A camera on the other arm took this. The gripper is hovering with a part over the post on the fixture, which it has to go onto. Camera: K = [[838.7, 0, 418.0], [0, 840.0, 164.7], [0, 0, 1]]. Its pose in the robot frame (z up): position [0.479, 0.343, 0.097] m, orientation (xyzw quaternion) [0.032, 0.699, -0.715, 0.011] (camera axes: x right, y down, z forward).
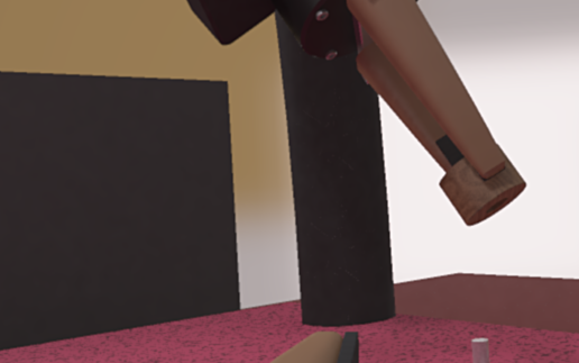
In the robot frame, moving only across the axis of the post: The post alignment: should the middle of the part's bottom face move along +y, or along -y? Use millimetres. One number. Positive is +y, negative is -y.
1

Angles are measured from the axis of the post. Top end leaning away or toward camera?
away

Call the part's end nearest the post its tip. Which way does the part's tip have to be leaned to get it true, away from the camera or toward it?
Away

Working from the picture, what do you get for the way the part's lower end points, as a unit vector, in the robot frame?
[-0.49, 0.27, -0.83]

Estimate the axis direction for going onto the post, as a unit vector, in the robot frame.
[0.00, 0.00, -1.00]

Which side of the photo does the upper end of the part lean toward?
The left.

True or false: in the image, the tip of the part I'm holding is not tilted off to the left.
True
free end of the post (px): [479, 340]
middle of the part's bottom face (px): [497, 205]
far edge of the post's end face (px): [479, 338]
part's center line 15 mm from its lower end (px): [474, 173]
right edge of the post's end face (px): [488, 339]
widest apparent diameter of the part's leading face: 73 px
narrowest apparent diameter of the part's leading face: 14 px
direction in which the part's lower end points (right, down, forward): [0.54, 0.79, -0.27]
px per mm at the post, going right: 2.7
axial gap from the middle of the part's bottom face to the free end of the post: 50 mm
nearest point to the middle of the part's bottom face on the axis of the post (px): [471, 206]
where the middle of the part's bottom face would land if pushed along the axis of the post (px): [505, 338]
